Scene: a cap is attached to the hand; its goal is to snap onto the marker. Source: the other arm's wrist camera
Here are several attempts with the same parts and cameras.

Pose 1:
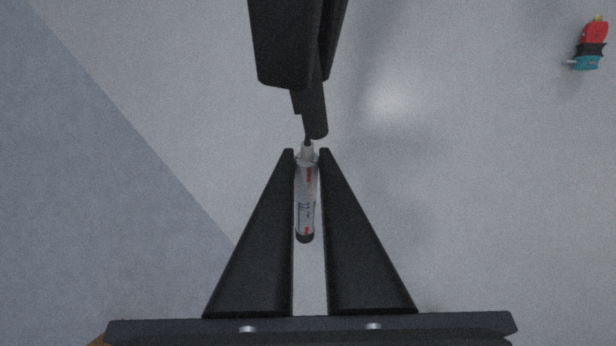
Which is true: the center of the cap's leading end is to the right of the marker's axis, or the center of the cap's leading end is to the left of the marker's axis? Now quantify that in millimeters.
4 mm right
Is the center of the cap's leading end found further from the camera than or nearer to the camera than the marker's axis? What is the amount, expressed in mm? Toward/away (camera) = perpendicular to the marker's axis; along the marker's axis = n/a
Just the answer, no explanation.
9 mm nearer
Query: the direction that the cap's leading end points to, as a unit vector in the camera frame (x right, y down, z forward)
[0.15, 0.65, 0.74]

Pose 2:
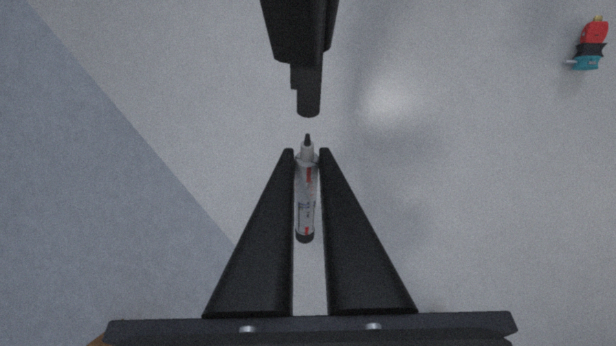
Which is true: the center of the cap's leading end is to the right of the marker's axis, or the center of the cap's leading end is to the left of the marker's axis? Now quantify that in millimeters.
0 mm
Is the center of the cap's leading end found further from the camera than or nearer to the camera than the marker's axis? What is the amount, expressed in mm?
0 mm
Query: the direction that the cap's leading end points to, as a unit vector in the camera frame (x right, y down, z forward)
[-0.02, 0.71, 0.70]

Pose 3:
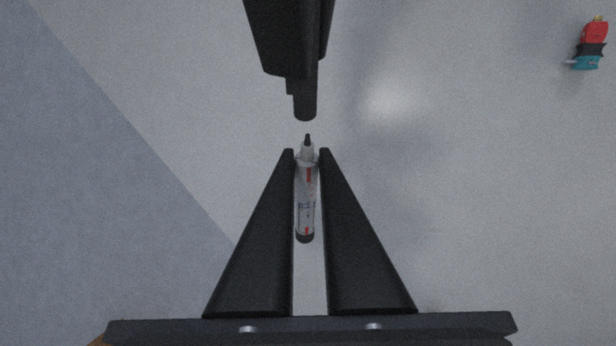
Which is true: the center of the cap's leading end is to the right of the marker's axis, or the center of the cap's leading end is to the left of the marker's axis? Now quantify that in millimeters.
1 mm left
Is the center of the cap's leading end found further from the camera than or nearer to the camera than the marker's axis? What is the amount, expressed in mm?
0 mm
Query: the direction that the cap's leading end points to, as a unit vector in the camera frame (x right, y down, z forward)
[0.00, 0.58, 0.81]

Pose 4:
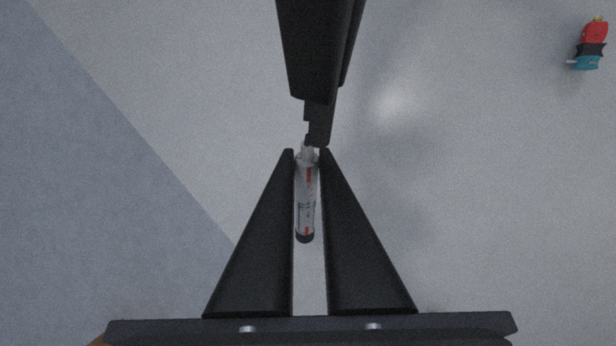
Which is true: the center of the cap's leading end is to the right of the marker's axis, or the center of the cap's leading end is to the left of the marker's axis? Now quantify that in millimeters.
5 mm right
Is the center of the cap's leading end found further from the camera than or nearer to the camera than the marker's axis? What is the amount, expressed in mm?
6 mm nearer
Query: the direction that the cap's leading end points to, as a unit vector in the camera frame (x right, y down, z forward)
[-0.07, 0.70, 0.71]
